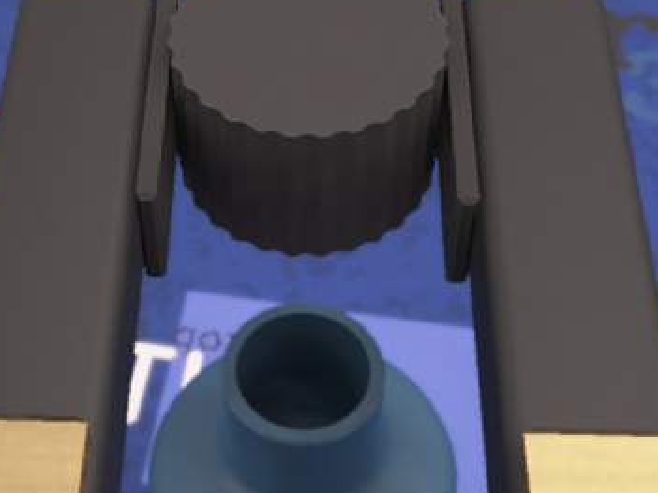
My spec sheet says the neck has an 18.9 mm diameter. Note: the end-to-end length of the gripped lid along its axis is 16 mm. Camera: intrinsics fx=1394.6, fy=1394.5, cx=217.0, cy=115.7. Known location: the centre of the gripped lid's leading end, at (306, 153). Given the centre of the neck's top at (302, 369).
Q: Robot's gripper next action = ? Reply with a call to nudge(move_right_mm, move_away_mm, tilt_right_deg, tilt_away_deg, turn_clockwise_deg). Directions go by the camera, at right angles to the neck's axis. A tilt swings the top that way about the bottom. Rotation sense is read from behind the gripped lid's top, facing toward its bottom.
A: nudge(-0.2, -0.3, 0, 0, 0)
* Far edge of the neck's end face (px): (303, 300)
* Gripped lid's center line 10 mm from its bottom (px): (307, 80)
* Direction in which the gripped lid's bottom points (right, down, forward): [0.04, 0.67, 0.75]
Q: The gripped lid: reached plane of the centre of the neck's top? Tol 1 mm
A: No
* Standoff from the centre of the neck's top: 37.8 mm
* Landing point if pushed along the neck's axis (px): (304, 367)
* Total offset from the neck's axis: 0.3 mm
